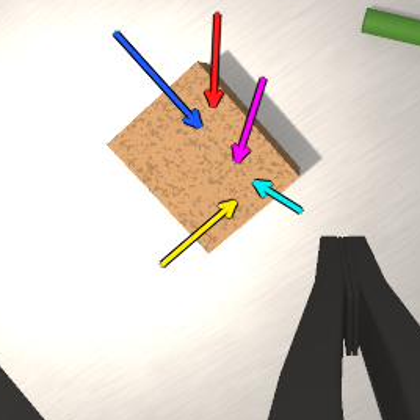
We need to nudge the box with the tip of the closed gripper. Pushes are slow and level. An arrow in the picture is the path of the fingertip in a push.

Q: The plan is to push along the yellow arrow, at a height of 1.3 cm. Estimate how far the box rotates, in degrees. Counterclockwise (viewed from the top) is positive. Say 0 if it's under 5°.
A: 27
